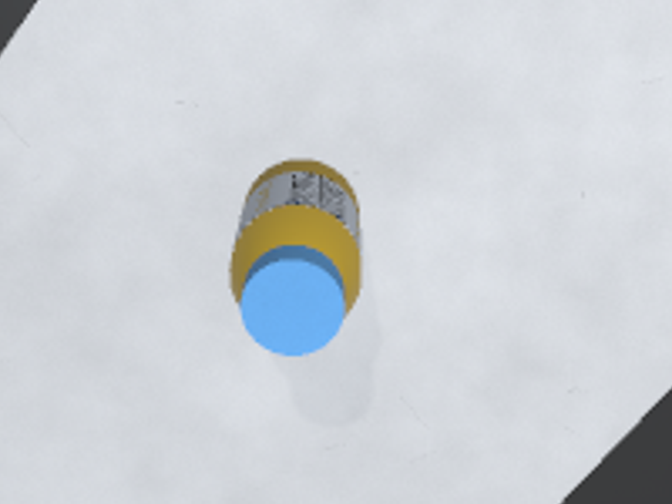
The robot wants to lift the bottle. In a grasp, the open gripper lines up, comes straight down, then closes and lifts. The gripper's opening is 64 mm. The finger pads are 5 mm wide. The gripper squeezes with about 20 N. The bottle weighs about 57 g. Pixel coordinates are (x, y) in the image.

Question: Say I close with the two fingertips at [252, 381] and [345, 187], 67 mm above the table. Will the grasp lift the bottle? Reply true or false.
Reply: true
